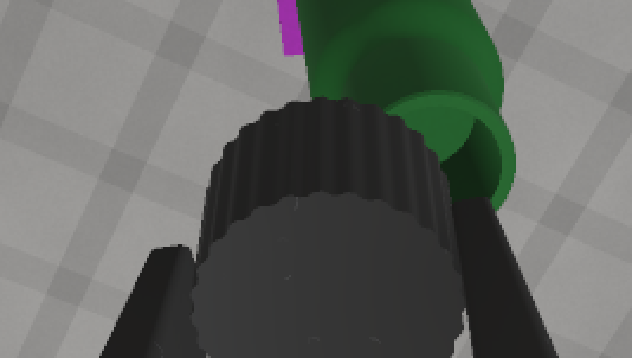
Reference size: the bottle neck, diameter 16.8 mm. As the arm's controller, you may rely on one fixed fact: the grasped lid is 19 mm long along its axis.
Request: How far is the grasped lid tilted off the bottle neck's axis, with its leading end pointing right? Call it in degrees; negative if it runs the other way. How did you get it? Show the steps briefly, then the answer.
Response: Leading end at (328, 208)
10 mm back along its center line: (328, 261)
If it were straight, that would be at (335, 252)
The difference has a component of 9.0 px left
At about 10.66 px/mm, that's 9.0 / 10.66 = 0.8 mm
Its rear end leans asin(0.8 / 10) = 5° that way, so its leading end points right
Answer: 5
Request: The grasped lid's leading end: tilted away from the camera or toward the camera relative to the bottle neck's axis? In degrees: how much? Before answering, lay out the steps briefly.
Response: Leading end at (328, 208)
10 mm back along its center line: (328, 261)
If it were straight, that would be at (335, 252)
The difference has a component of 6.8 px away from the camera
At about 9.55 px/mm, that's 6.8 / 9.55 = 0.7 mm
Its rear end leans asin(0.7 / 10) = 4° that way, so its leading end points toward the camera
Answer: 4° toward
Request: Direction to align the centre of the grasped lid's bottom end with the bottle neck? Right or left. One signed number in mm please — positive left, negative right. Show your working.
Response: Leading end at (328, 208), bottle neck at (434, 170)
Gap along the axis ≈ 3.0 mm
Pushed straight on, it lands at (326, 195)
Its miss has a component of 111.5 px left
Scale that way ≈ 9.86 px/mm
Offset = 111.5 / 9.86 = 11.3 mm
Answer: -11.3
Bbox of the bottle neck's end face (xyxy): [352, 91, 516, 244]
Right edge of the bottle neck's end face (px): (515, 149)
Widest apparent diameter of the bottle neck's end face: 166 px
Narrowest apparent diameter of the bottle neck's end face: 150 px
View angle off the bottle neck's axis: 24°
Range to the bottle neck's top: 14.5 cm
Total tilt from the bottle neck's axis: 6°
